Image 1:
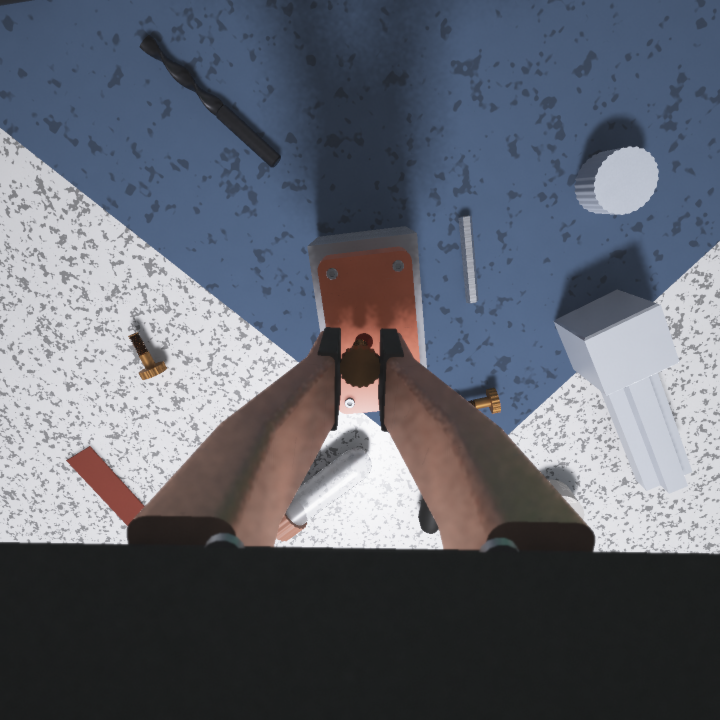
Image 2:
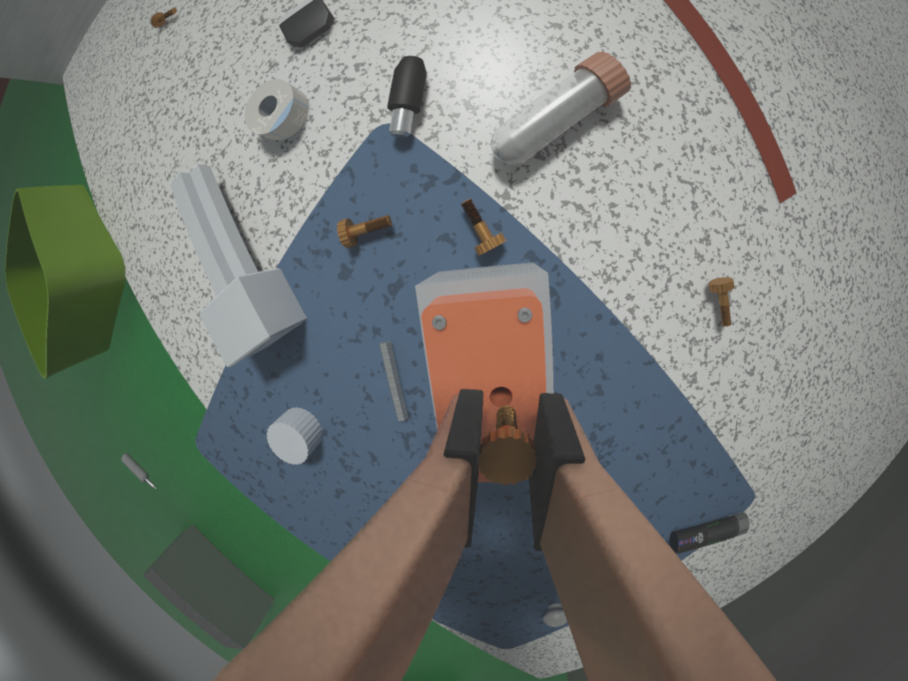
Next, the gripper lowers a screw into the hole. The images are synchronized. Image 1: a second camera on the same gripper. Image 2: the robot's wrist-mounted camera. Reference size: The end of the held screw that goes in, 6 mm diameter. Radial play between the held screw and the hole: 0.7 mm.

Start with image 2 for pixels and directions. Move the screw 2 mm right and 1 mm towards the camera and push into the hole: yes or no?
No. That move goes the wrong way. Shift the screw 2 mm left and 1 mm towards the camera. Then slide it straight in.
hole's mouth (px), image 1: [364, 341]
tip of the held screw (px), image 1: [360, 346]
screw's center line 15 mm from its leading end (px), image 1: [360, 359]
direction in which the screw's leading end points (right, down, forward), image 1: [0.00, -0.33, 0.94]
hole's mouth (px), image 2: [501, 397]
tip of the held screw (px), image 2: [506, 413]
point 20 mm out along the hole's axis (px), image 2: [501, 428]
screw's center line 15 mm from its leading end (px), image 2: [507, 440]
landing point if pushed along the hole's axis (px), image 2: [505, 400]
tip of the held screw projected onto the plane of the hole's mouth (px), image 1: [360, 339]
